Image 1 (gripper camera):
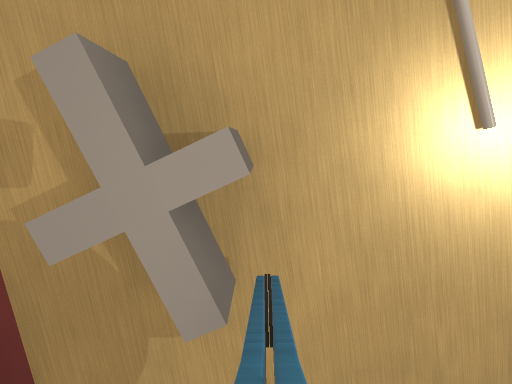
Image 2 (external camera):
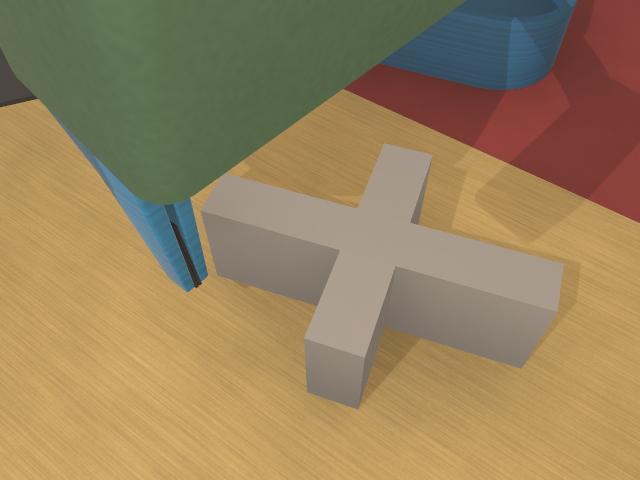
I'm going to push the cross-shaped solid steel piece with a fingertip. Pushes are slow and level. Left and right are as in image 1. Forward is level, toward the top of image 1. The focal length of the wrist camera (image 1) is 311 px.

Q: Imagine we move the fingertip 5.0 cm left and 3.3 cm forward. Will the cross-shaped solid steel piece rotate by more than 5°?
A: Yes
